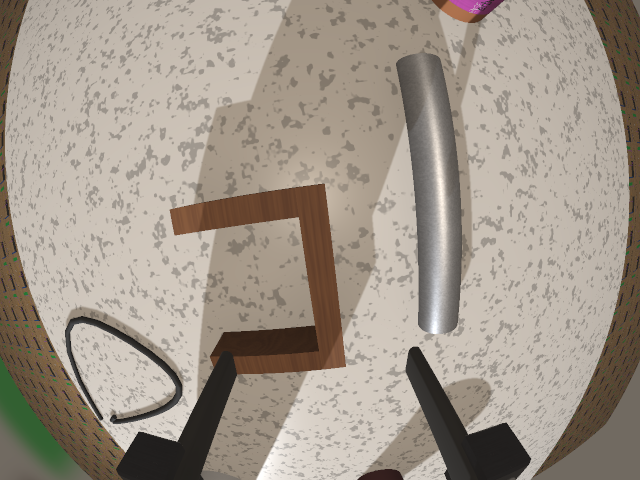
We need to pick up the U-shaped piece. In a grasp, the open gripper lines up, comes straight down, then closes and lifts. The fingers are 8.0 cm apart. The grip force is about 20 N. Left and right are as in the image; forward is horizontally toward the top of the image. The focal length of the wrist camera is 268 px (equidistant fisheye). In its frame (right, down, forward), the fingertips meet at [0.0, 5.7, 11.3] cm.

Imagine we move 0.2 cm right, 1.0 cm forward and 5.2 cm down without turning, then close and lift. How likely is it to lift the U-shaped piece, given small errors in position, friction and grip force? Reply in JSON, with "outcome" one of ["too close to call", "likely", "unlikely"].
{"outcome": "too close to call"}

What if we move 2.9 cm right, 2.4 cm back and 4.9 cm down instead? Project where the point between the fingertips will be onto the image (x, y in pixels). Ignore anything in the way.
[364, 346]

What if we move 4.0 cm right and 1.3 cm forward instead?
[409, 338]
